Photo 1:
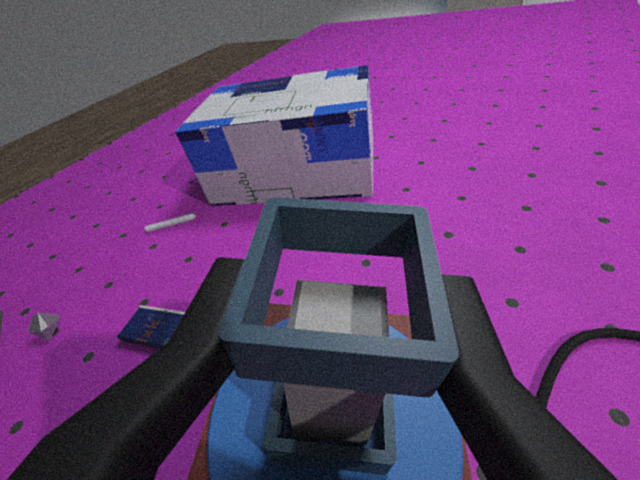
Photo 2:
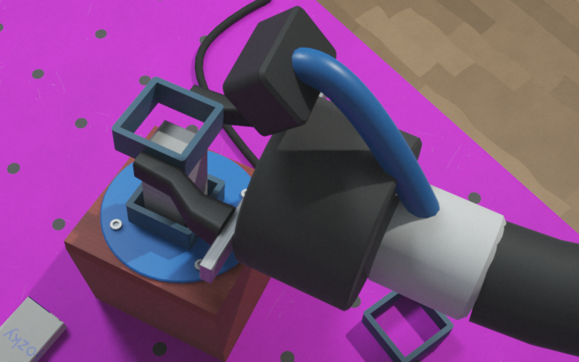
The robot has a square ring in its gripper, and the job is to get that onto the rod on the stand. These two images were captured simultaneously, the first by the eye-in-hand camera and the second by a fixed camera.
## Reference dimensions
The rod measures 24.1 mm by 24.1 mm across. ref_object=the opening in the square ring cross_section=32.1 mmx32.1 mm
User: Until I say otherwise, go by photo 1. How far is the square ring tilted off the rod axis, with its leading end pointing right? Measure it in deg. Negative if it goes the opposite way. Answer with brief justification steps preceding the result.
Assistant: Leading end at (338, 303)
10 mm back along its center line: (340, 276)
If it were straight, that would be at (340, 276)
The difference has a component of 0.1 px left
At about 4.74 px/mm, that's 0.1 / 4.74 = 0.0 mm
Its rear end leans asin(0.0 / 10) = 0° that way
Final answer: 0
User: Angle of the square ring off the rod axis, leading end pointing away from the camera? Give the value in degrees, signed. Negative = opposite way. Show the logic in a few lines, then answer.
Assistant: Leading end at (338, 303)
10 mm back along its center line: (340, 276)
If it were straight, that would be at (340, 276)
The difference has a component of 0.0 px closer to the camera
At about 3.67 px/mm, that's 0.0 / 3.67 = 0.0 mm
Its rear end leans asin(0.0 / 10) = 0° that way
Final answer: 0
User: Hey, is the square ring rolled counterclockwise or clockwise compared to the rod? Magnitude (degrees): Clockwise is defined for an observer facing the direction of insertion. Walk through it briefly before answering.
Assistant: Across its leading end, its midline runs from (257, 296) to (423, 310)
Matched to the rod, that would run from (257, 296) to (423, 310)
So it's rolled about 0°
Final answer: 0°
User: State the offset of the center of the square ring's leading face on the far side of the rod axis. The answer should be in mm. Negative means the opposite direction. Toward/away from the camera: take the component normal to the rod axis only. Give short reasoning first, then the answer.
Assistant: Photo 1: leading end at (338, 303), rod at (338, 317)
Photo 2: leading end at (169, 137), rod at (173, 143)
Let g be the gap along the axis, d the offset away from photo 1's camera, and s the offset to the right in photo 1
s ≈ -0.3 mm
In photo 1 it looks 3.3 mm out along the axis: 0.53 g + 0.85 d = 3.3
In photo 2 it looks -1.5 mm across the axis (right is positive): -0.83 d + 0.55 s = -1.5
Solving: g = 3.6 mm, d = 1.6 mm
Final answer: 1.6
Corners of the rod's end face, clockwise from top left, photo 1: (302, 281), (380, 287), (383, 363), (289, 354)
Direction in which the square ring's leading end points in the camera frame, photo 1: [0.00, 0.72, 0.70]
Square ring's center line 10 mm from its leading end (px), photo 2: (168, 123)
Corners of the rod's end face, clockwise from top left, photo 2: (165, 121), (201, 136), (180, 165), (144, 149)
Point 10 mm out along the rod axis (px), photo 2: (172, 129)
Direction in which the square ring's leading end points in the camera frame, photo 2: [-0.08, 0.59, 0.80]
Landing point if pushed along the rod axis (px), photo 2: (170, 142)
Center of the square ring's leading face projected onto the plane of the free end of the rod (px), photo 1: (337, 312)
